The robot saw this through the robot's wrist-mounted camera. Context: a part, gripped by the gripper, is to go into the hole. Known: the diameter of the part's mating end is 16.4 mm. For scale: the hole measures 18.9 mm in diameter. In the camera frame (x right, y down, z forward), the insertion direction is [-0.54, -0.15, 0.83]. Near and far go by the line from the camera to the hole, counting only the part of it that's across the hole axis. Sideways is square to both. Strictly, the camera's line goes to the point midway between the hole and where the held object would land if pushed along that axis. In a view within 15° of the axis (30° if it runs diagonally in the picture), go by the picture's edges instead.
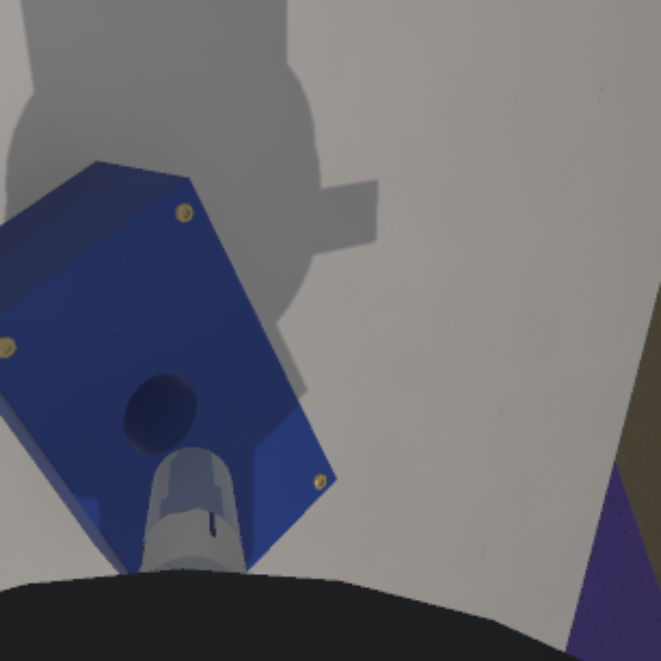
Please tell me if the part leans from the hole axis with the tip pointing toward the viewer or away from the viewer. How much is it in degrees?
away, 31°

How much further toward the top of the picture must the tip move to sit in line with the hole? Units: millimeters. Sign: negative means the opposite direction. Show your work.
Tip at [192, 485], hole at [161, 413]
Gap along the axis ≈ 17.1 mm
Pushed straight in, it lands at [151, 452]
Its miss has a component of 36.5 px toward the bottom of the picture
Scale that way ≈ 4.57 px/mm
Offset = 36.5 / 4.57 = 8.0 mm
=> +8.0

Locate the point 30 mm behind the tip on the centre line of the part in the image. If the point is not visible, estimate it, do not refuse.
[192, 546]

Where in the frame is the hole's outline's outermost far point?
[186, 433]

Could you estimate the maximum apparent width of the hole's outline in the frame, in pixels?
86 px

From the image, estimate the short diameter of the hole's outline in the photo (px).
66 px

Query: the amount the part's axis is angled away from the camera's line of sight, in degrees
19°

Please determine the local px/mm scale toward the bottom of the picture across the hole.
4.5

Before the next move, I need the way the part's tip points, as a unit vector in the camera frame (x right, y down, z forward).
[0.00, 0.00, 1.00]
